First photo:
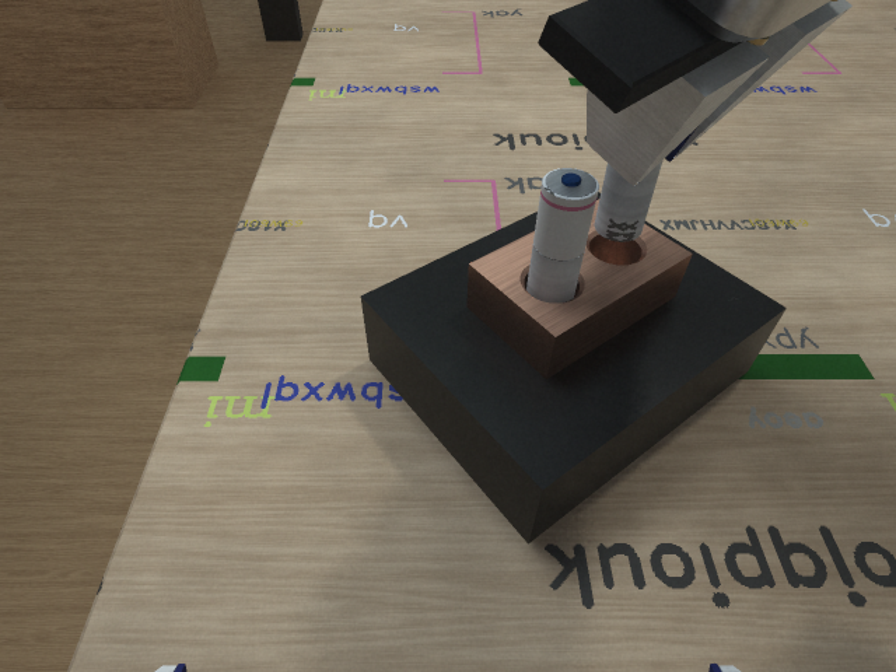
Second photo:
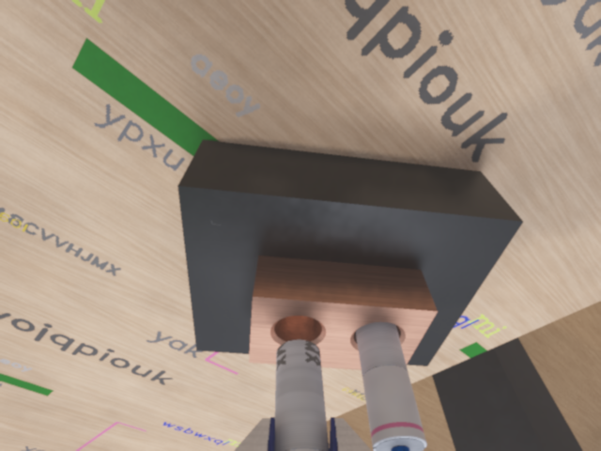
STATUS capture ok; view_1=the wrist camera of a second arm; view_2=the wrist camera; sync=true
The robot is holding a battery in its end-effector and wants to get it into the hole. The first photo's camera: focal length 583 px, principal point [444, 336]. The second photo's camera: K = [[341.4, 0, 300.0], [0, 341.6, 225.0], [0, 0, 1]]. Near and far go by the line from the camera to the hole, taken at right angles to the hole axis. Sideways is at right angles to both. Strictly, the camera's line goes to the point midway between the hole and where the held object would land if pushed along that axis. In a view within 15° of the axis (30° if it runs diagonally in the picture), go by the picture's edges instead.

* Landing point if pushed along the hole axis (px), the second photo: [298, 334]
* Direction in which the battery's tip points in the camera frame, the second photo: [-0.04, -0.61, 0.79]
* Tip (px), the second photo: [298, 351]
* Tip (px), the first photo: [617, 227]
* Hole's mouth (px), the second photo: [298, 333]
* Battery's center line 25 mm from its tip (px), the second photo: [301, 436]
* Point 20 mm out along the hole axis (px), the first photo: [631, 190]
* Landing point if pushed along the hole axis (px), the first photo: [613, 244]
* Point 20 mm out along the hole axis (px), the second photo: [297, 392]
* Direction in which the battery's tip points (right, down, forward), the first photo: [0.02, 0.66, 0.75]
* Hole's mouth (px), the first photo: [616, 245]
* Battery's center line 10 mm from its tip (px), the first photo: [624, 200]
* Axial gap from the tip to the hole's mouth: 6 mm
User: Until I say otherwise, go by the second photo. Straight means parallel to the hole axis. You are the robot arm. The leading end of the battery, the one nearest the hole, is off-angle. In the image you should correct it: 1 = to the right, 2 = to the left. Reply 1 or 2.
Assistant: 1
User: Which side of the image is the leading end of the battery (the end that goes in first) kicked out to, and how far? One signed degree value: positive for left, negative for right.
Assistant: 2°
